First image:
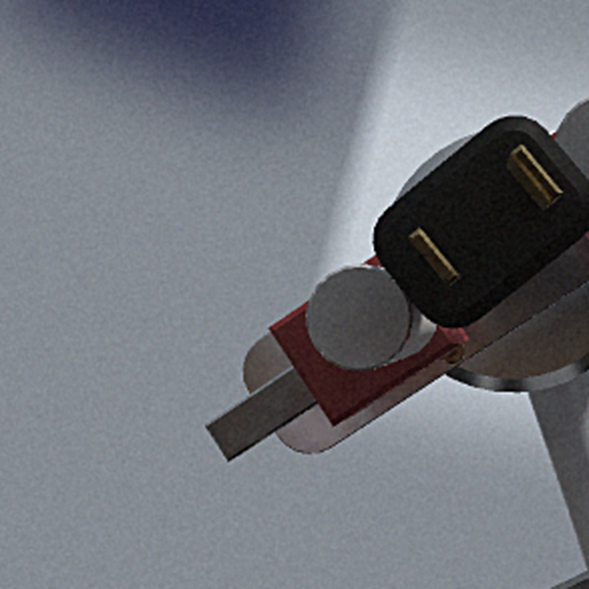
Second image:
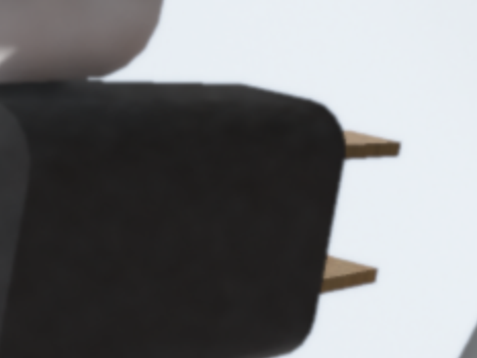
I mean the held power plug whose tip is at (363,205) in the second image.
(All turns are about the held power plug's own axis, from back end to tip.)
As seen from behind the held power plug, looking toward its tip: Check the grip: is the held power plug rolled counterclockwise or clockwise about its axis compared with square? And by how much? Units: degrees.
clockwise, 5°

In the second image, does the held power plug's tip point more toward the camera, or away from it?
away

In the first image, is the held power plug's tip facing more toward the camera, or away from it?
toward
